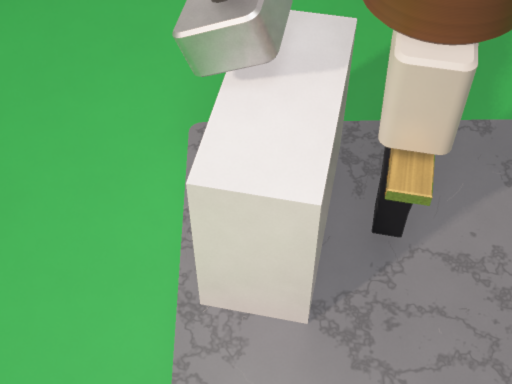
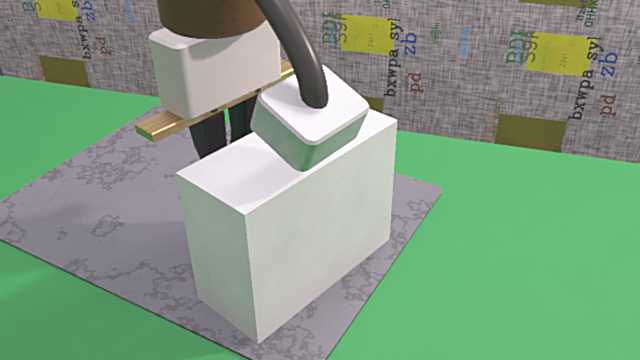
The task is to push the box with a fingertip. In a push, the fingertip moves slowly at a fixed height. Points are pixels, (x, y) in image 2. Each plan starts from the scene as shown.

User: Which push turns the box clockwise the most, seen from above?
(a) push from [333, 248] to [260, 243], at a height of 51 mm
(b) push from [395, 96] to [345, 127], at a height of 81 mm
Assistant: (a)

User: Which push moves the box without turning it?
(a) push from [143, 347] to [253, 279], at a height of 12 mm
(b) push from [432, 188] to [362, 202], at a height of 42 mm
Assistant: (a)

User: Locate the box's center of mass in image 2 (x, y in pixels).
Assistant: [296, 210]
